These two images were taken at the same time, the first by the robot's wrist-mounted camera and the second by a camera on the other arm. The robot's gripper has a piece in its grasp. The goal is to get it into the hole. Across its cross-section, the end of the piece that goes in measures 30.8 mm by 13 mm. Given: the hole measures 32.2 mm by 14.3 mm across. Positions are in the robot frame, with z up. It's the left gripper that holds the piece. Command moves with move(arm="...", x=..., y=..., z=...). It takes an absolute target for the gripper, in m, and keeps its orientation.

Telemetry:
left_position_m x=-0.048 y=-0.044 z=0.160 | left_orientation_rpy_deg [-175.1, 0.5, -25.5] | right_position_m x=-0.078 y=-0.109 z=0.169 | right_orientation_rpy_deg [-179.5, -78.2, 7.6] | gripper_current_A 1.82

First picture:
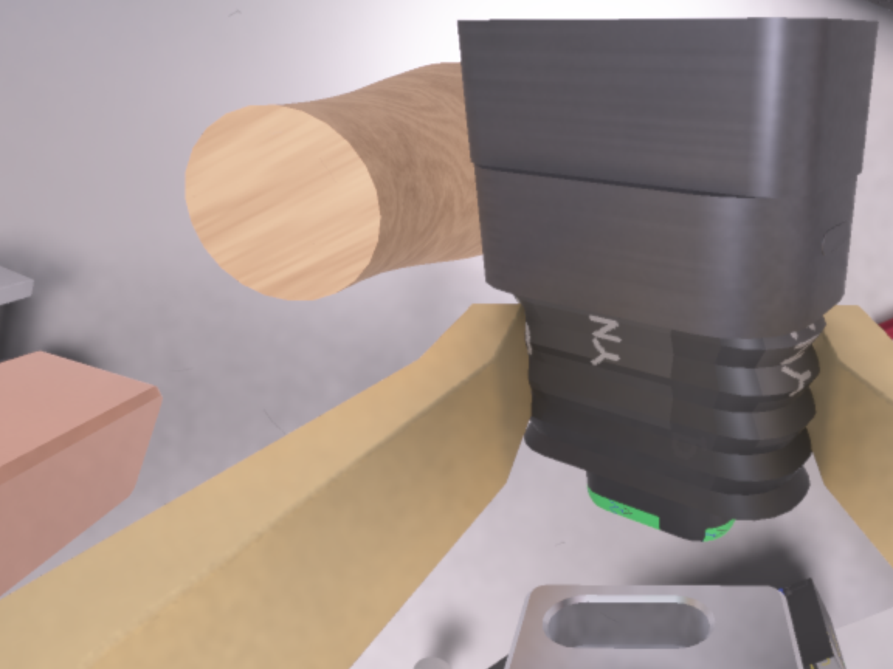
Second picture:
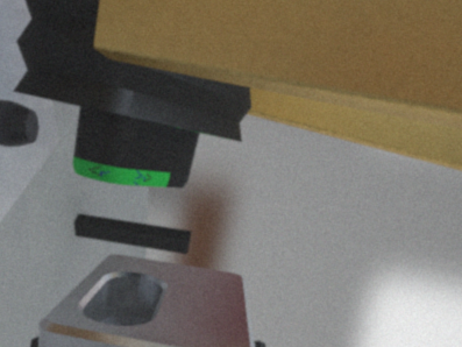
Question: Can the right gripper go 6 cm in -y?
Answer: move(arm="right", x=-0.078, y=-0.169, z=0.169)
